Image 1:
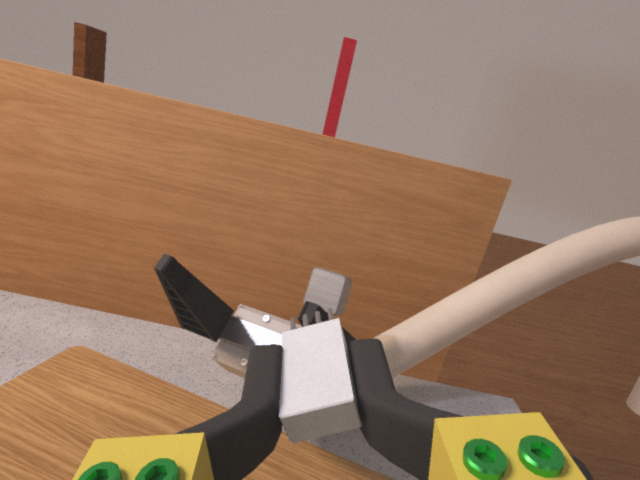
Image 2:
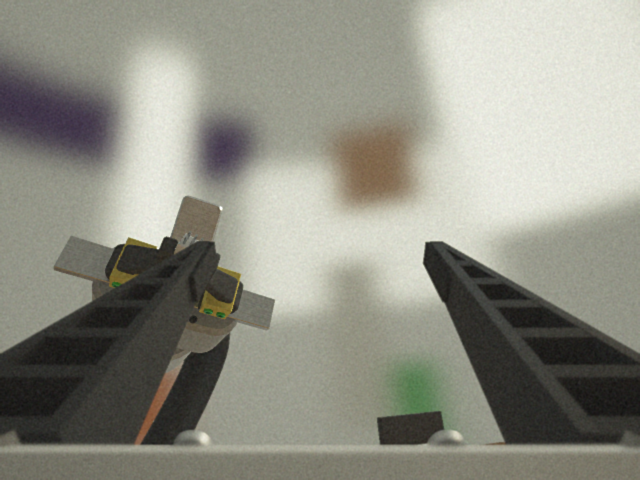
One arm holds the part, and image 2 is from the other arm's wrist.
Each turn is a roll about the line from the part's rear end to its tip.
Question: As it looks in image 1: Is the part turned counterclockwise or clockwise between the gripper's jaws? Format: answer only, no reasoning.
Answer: counterclockwise

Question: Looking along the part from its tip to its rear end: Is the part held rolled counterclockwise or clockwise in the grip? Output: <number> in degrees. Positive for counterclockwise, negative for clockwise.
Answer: -12
